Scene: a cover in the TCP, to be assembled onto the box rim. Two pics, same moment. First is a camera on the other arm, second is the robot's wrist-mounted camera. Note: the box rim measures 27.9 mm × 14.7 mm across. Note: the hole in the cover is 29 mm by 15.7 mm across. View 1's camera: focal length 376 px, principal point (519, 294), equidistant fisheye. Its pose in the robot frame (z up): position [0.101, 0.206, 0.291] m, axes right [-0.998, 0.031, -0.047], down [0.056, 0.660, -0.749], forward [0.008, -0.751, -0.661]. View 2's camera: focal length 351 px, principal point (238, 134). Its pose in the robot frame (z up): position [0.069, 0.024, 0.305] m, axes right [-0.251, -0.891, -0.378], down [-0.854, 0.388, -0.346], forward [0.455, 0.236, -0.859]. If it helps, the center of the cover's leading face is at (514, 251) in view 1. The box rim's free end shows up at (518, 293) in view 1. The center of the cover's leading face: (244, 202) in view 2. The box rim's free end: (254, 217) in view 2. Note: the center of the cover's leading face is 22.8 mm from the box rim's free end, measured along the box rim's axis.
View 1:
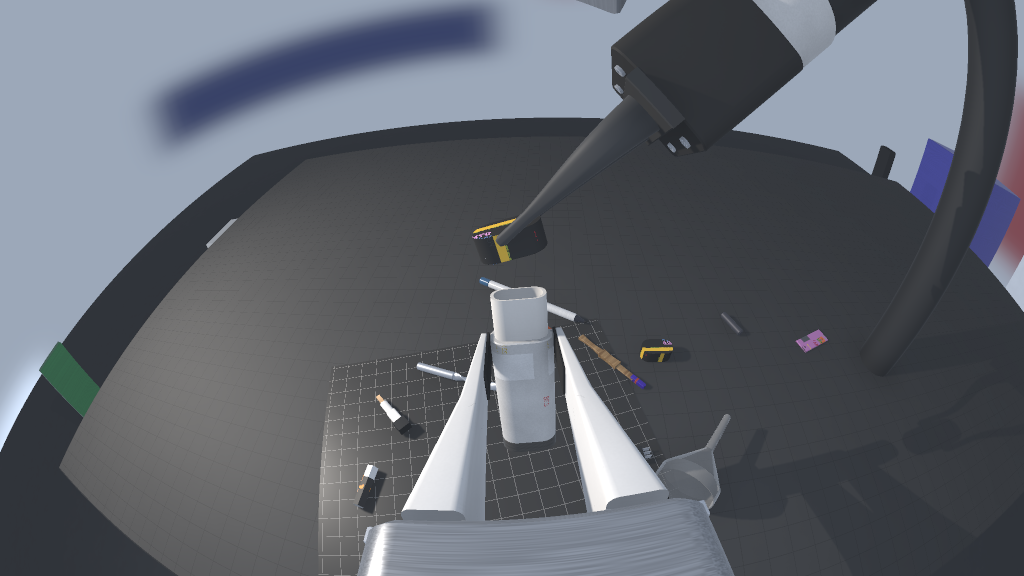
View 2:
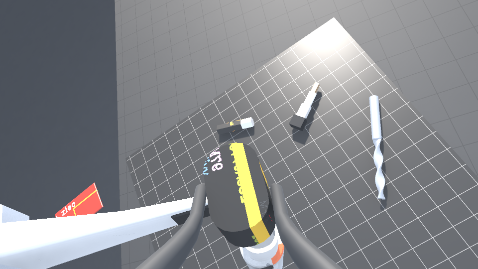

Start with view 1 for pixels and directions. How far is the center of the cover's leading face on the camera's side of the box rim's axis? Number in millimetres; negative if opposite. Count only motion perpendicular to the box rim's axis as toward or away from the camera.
+2.0
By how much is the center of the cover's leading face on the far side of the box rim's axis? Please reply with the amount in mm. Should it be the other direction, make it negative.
-2.0
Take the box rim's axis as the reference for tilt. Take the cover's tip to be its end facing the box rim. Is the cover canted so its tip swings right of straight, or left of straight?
Right
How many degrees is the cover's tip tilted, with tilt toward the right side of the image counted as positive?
12°
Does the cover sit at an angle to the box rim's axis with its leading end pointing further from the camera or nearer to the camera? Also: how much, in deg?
Further, 6°
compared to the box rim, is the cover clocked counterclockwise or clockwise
clockwise
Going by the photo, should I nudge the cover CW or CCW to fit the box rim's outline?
Nudge it 3° CCW.
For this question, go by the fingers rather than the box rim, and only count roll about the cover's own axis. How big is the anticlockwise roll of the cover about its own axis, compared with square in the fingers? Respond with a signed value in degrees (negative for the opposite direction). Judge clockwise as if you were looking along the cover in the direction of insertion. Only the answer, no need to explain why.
+11
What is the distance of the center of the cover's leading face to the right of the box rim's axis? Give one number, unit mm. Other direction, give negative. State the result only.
-0.4
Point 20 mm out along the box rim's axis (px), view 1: (515, 255)
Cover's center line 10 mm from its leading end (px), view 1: (508, 231)
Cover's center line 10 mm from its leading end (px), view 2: (236, 188)
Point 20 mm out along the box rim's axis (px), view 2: (250, 203)
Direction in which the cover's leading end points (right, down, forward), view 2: [0.25, 0.59, 0.76]
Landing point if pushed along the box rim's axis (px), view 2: (249, 218)
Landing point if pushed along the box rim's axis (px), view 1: (517, 295)
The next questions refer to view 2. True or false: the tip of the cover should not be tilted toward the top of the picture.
False
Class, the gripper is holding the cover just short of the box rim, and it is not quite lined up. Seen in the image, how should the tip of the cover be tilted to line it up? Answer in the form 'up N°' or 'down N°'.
up 10°
